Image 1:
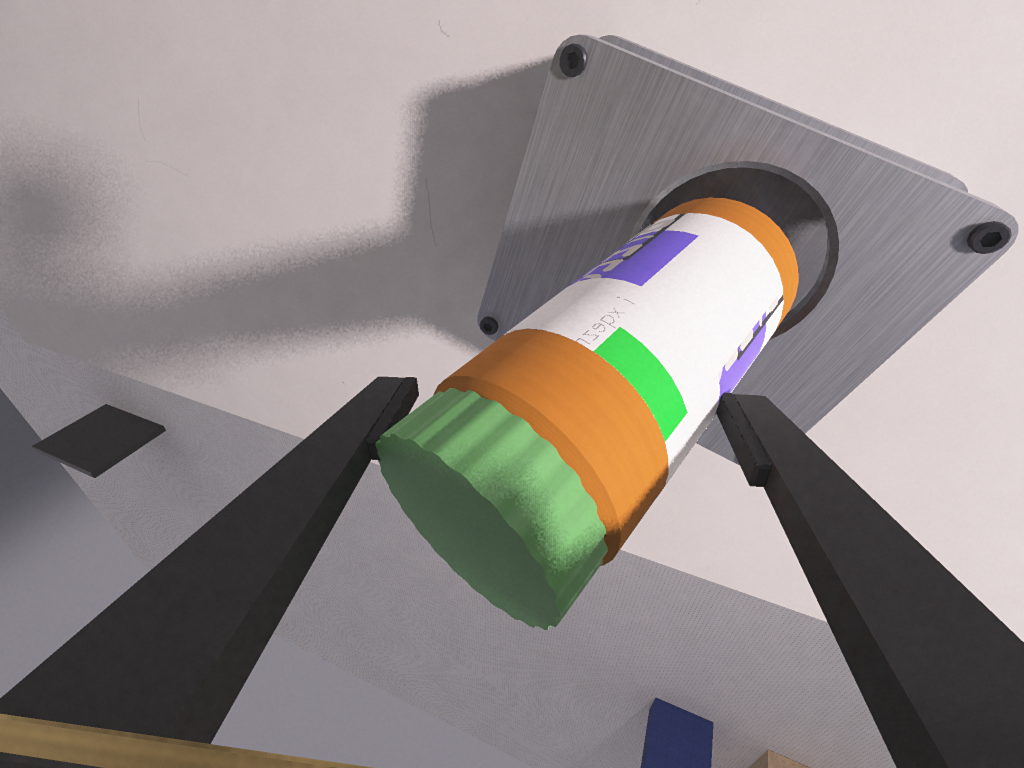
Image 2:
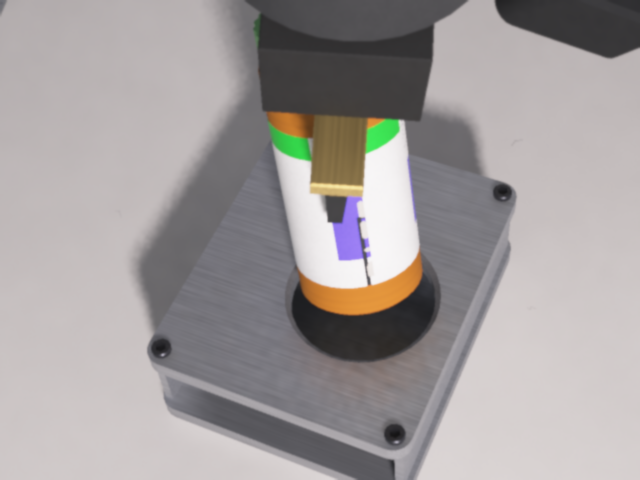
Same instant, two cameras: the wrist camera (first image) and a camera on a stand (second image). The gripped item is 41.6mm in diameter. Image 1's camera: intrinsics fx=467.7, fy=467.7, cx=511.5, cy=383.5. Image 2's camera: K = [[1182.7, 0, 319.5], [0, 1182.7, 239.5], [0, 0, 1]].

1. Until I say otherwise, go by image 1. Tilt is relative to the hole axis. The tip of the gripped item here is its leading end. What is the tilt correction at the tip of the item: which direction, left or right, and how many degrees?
Left, 19°
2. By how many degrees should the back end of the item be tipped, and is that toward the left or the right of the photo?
19°, toward the right.
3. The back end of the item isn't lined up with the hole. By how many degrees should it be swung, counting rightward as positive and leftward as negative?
+19°
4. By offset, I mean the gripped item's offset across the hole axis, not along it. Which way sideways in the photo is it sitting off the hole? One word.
left
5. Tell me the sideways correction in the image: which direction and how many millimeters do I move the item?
Right, 1.9 mm
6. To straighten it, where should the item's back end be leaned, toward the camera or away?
It should be leaned toward the camera.
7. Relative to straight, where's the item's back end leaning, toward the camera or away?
It's leaning away from the camera.
